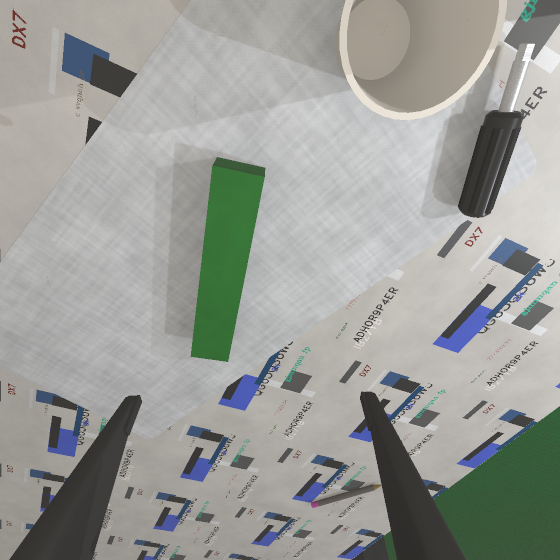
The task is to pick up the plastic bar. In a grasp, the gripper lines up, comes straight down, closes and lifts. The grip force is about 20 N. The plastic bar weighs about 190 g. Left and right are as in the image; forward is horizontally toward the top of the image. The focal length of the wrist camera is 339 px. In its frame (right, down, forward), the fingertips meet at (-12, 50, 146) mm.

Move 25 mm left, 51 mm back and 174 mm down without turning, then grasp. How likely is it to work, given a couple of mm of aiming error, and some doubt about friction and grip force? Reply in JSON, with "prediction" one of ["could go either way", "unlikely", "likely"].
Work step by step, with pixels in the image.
Open fingertips: (186, 279) and (286, 278)
Their height above the table: 12 mm
Way in: clear.
The fingers overlap it by 14 mm from their tips.
Width at the pads: 39 mm
Once gripped, the pads press on it about 10° from head-on.
Weight: about 190 g
Center of mass: (223, 273), 7 mm horizontally from the middle of where it's gripped
The pads can hold that.
Answer: {"prediction": "likely"}

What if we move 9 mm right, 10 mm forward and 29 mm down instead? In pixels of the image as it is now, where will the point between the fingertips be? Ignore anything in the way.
(273, 332)

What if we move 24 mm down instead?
(254, 355)
